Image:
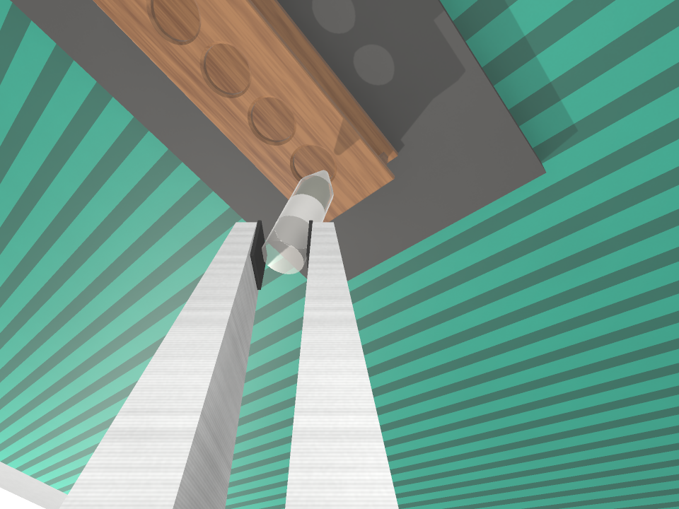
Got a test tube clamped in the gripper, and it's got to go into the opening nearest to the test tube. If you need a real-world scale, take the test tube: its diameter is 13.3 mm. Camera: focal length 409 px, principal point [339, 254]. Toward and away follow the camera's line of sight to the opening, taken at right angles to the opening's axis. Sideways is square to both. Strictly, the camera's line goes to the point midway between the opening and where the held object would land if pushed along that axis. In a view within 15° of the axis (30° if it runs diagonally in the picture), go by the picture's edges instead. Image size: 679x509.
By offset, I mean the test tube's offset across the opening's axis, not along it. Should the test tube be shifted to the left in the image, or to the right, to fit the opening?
It should be shifted to the left.
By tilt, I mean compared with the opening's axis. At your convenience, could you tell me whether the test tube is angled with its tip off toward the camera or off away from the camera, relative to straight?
Toward
